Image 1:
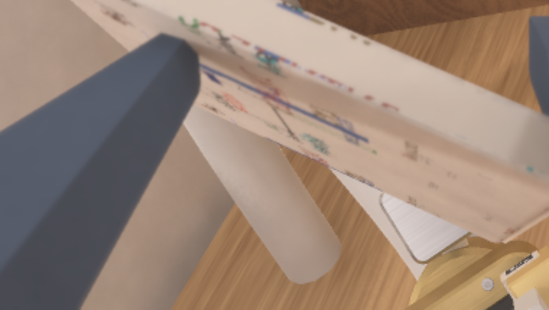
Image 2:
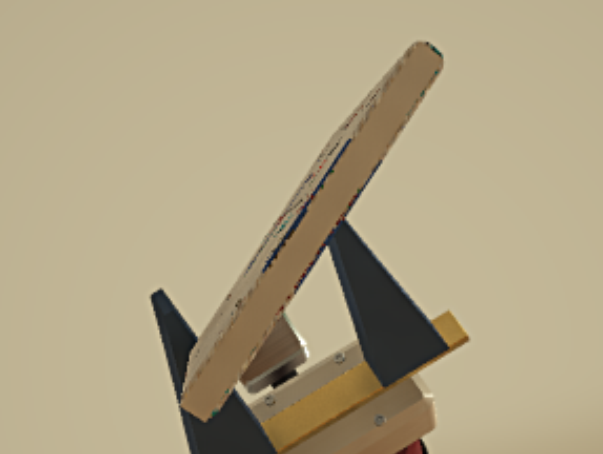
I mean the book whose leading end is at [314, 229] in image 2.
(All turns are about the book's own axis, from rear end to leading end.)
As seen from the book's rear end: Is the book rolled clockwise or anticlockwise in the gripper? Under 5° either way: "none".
Clockwise
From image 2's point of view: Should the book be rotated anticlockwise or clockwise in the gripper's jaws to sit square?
Clockwise
